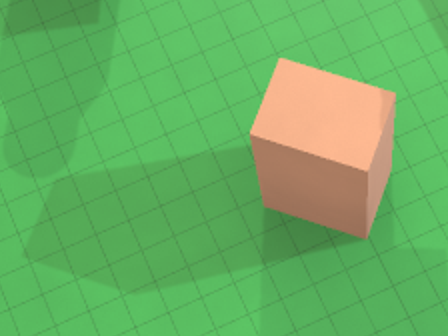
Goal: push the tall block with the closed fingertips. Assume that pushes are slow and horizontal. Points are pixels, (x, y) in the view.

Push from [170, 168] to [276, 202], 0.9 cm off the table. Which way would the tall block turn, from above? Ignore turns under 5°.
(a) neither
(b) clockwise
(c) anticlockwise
c

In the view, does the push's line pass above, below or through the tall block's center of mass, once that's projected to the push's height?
Below it

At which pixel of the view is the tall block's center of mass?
[325, 153]

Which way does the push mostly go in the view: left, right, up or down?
right
